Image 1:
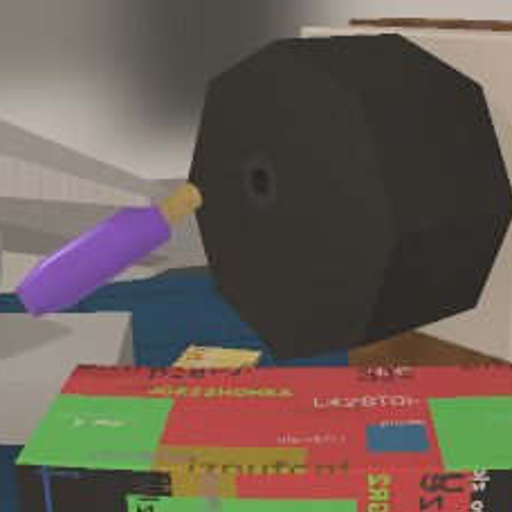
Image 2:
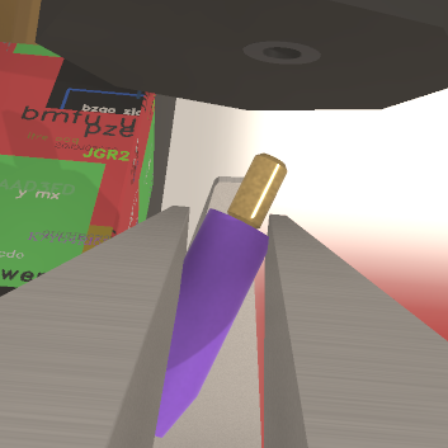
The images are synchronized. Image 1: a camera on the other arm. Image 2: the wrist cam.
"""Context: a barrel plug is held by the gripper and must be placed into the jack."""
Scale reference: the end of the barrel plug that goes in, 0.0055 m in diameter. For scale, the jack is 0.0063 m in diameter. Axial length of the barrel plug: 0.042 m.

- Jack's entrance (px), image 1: x=259, y=182
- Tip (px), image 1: x=195, y=192
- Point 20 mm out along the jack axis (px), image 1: x=181, y=195
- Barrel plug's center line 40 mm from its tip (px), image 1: x=36, y=295
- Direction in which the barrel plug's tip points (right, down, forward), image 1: [0.72, -0.46, 0.52]
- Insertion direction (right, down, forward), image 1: [0.78, -0.10, 0.61]
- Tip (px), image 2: x=273, y=159
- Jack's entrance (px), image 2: x=281, y=52
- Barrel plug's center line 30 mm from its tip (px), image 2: x=181, y=343
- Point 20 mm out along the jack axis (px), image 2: x=271, y=180
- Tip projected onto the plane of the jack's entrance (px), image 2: x=281, y=53
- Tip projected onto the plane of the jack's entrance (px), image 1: x=260, y=182

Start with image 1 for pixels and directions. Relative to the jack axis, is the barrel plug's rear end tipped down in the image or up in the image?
Down

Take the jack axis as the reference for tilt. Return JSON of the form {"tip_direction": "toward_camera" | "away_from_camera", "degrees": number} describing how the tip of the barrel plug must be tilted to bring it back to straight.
{"tip_direction": "away_from_camera", "degrees": 5}

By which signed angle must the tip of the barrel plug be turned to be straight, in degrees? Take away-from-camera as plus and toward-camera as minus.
+5°
